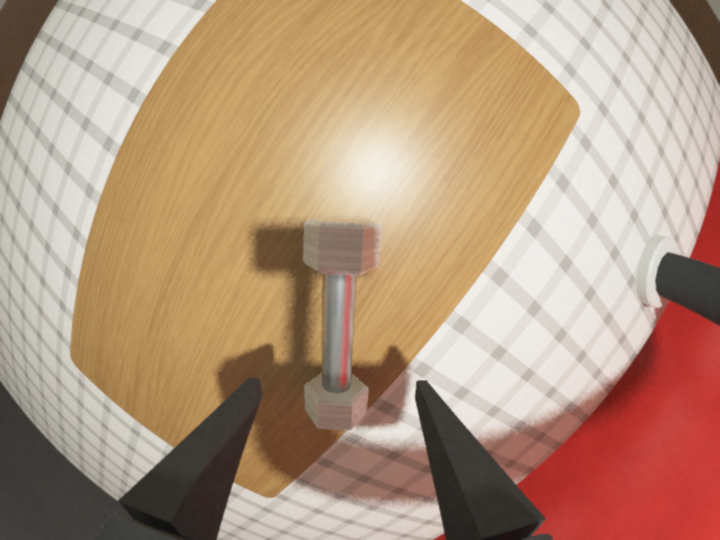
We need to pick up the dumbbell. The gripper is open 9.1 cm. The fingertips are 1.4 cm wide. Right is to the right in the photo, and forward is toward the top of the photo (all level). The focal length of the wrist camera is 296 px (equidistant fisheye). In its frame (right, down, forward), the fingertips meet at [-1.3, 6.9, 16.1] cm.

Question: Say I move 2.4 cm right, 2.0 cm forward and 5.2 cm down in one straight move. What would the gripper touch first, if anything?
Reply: Nothing
